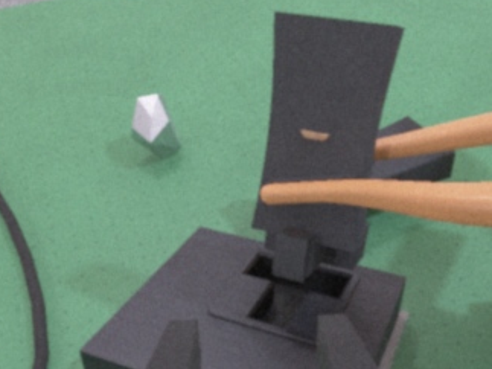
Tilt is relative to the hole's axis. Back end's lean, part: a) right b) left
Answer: a

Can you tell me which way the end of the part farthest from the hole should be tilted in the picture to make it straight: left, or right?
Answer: Left

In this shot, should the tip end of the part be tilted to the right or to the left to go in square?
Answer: It should be tilted to the right.

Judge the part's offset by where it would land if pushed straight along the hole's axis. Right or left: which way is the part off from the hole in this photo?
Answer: It's off to the right.

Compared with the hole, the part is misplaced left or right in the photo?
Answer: Right

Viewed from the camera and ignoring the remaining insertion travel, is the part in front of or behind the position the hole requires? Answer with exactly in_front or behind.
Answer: in_front

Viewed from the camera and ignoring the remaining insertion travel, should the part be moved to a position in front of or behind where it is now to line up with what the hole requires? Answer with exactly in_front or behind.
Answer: behind

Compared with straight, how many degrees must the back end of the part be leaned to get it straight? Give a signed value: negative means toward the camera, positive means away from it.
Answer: -15°

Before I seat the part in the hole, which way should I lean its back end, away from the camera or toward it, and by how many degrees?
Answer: Toward the camera, by 15 degrees.
